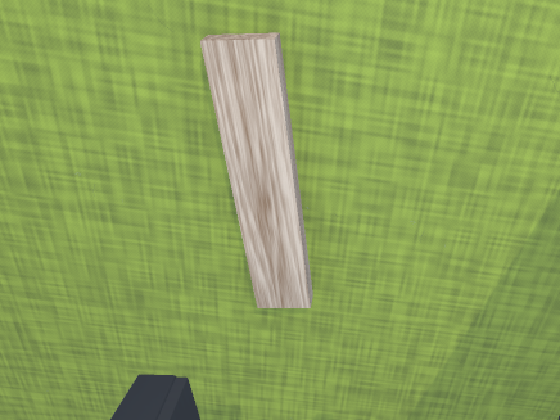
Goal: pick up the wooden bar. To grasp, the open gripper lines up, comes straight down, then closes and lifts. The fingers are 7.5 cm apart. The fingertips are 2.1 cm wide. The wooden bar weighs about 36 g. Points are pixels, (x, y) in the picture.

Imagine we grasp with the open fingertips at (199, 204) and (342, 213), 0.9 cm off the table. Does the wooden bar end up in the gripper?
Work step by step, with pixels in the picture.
Way in: clear.
The fingers overlap it by 0.3 cm from their tips.
Width at the pads: 3.3 cm
Once gripped, the pads press on it head-on.
Weight: about 36 g
Center of mass: (266, 191), 0.9 cm horizontally from the middle of where it's gripped
The pads can hold that.
Answer: Yes.
